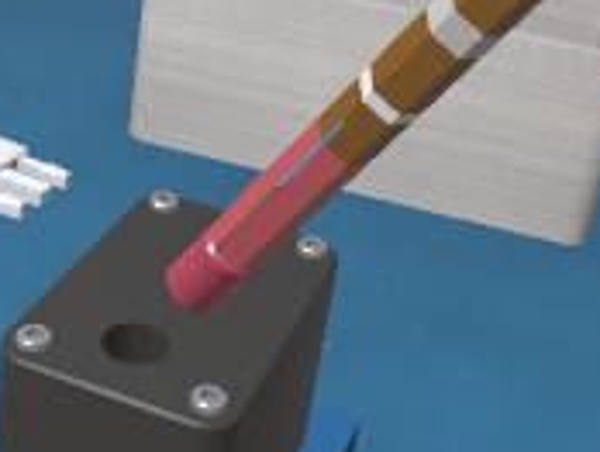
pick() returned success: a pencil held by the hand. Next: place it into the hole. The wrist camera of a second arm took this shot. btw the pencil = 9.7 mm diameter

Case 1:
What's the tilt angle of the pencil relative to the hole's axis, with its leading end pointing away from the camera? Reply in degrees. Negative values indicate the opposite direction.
18
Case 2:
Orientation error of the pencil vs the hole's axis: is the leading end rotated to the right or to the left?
Left
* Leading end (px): x=189, y=290
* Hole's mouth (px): x=135, y=343
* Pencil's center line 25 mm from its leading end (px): x=277, y=204
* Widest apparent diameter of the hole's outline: 70 px
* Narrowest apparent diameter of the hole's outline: 41 px
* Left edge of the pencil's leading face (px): x=169, y=281
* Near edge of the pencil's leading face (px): x=184, y=307
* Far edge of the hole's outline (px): x=138, y=323
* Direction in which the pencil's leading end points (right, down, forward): [-0.53, 0.59, 0.60]
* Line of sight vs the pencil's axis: 46°
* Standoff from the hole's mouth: 11.5 mm
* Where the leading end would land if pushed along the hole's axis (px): x=181, y=349
